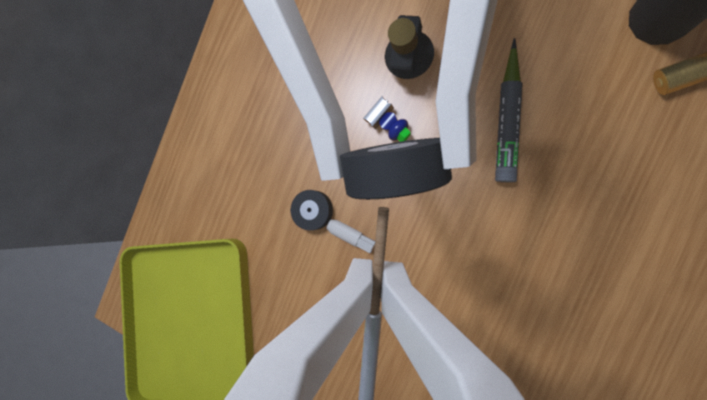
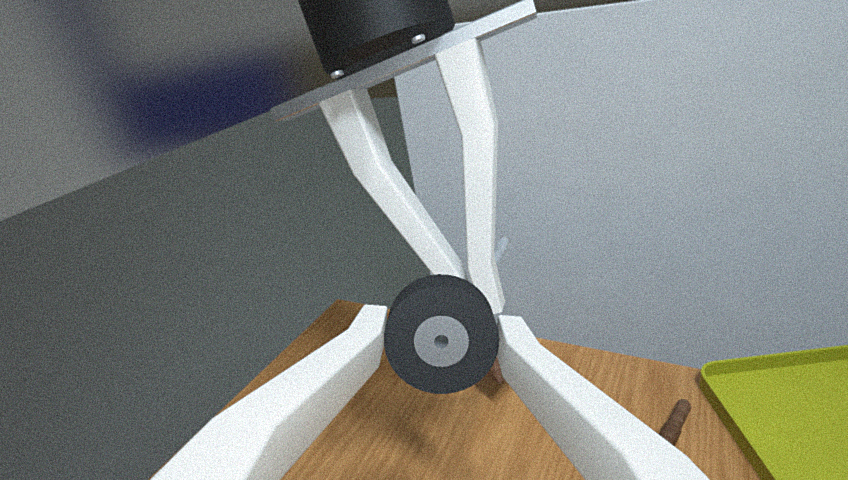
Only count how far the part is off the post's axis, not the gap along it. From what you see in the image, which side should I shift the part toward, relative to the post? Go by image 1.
The left

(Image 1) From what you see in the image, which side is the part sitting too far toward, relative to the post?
The right

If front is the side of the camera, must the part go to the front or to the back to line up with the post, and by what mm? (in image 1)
To the back, 1.9 mm.

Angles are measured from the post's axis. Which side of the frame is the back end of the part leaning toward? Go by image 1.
Left

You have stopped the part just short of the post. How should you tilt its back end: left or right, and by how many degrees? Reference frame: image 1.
Right, 14°

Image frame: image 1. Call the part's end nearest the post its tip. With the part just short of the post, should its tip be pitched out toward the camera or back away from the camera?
Back away from the camera

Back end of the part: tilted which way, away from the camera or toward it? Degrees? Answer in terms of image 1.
Away from the camera, 4°

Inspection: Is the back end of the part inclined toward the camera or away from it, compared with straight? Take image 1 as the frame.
The back end is inclined 4° away from the camera.
